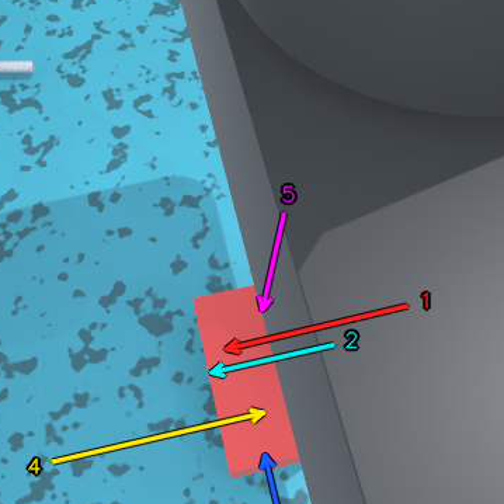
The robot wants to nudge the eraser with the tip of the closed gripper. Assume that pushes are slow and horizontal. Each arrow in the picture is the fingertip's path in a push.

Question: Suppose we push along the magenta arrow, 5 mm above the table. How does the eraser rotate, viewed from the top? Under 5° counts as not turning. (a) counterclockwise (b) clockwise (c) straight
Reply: c
